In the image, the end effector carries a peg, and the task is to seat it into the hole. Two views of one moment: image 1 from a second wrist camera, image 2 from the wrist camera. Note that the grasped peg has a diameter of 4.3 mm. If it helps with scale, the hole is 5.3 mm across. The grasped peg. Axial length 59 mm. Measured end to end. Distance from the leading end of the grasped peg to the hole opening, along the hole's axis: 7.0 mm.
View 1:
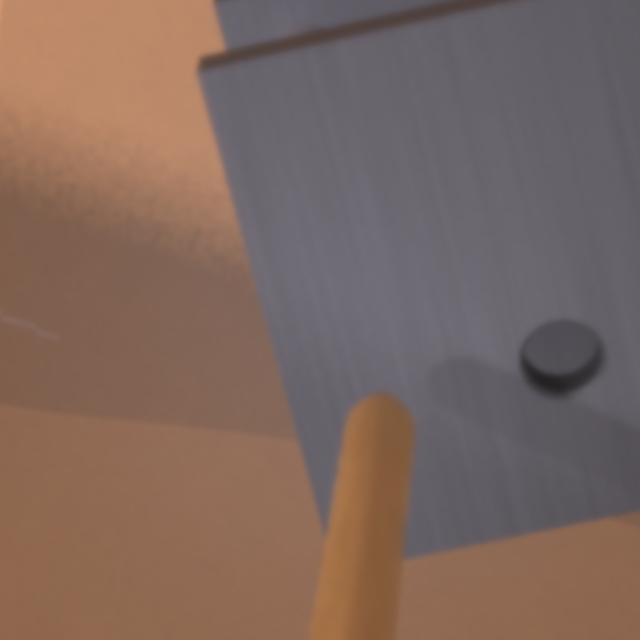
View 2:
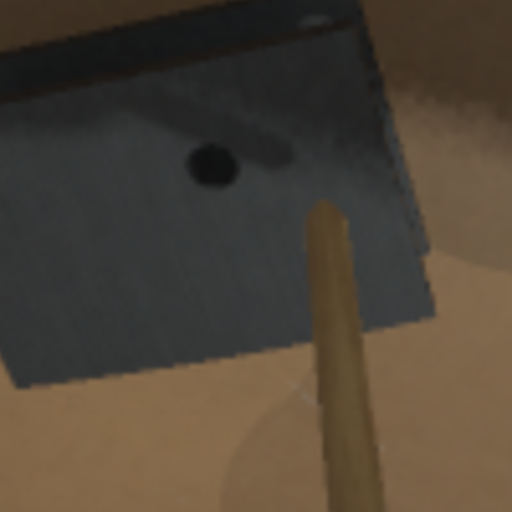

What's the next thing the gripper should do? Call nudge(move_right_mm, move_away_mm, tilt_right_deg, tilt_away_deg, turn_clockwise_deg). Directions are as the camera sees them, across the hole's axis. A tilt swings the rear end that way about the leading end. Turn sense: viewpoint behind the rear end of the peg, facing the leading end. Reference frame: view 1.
nudge(12.0, 2.0, 4, 3, 0)
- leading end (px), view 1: [383, 407]
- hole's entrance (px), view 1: [563, 360]
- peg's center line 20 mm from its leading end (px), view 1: [357, 597]
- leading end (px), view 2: [323, 208]
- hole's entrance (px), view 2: [211, 168]
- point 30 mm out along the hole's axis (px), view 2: [177, 341]
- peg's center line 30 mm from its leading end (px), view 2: [346, 413]
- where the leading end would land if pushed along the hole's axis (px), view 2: [325, 174]
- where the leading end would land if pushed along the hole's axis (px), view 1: [382, 349]
